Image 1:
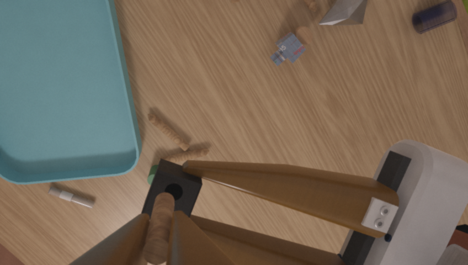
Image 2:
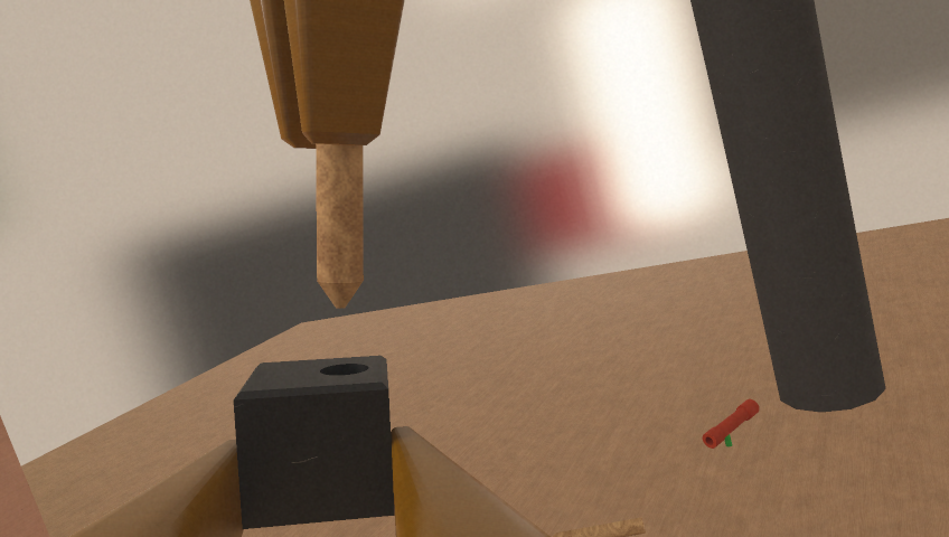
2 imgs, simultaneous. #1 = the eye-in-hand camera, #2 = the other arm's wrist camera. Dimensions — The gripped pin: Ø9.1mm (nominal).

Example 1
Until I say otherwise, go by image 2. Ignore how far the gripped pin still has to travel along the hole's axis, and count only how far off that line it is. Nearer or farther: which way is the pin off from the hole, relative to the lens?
Farther

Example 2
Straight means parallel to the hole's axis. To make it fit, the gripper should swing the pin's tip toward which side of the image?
Right

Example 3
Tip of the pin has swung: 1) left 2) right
1
